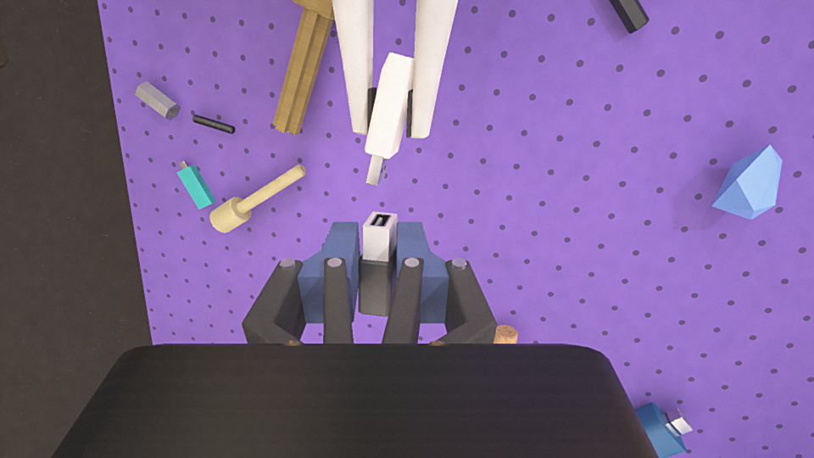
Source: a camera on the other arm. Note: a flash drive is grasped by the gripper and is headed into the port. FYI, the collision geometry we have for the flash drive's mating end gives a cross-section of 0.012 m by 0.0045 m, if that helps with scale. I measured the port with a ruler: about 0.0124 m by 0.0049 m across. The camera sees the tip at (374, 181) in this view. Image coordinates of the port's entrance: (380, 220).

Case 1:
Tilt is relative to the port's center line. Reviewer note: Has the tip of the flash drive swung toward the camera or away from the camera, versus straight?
The tip has swung 2° away from the camera.

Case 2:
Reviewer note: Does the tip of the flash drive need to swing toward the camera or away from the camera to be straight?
The tip needs to swing 2° toward the camera.

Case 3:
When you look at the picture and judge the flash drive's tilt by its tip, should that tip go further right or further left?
The tip should go further right.

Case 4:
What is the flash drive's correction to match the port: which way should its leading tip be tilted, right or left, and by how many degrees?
Right, 12 degrees

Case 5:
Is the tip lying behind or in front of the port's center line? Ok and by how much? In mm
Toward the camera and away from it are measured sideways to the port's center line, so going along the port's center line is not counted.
behind, 10.6 mm

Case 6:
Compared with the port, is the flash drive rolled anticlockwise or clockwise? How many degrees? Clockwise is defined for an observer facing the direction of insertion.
clockwise, 2°
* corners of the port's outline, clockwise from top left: (377, 214), (389, 215), (383, 226), (370, 225)
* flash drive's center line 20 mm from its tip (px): (386, 131)
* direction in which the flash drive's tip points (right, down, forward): [-0.24, 0.89, 0.39]
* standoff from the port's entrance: 12.4 mm
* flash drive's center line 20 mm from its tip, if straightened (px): (375, 129)
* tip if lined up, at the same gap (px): (381, 188)
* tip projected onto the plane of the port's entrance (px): (374, 210)
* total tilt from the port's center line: 12°
